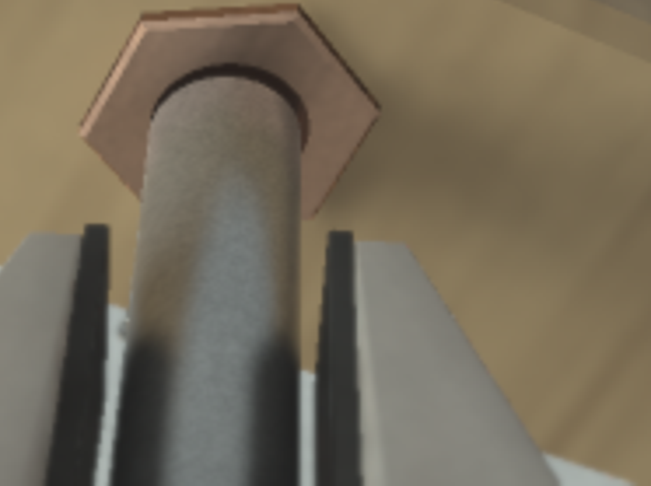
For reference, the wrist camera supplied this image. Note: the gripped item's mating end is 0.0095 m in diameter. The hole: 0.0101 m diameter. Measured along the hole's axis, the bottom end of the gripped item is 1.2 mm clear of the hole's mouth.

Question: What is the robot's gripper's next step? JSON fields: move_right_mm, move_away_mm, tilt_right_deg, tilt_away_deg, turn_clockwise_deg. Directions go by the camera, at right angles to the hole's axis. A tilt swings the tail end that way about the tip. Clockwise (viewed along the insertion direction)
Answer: {"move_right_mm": 0.3, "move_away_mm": 0.2, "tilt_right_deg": 0, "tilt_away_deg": 0, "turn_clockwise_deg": 0}
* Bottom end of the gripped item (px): (225, 138)
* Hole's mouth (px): (229, 128)
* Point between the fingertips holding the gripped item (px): (215, 311)
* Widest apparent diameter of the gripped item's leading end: 151 px
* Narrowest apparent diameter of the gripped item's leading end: 119 px
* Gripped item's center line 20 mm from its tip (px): (210, 395)
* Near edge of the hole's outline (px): (233, 63)
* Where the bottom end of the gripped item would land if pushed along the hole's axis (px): (225, 126)
